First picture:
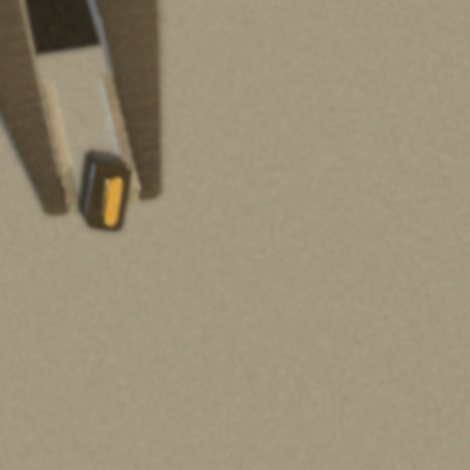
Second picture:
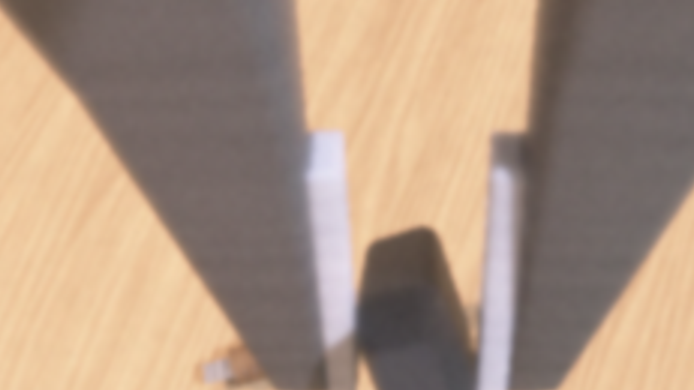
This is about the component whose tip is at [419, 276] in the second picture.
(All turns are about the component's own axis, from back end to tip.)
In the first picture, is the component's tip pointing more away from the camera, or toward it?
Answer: toward
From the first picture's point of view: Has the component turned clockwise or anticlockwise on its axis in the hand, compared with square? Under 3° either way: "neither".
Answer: clockwise
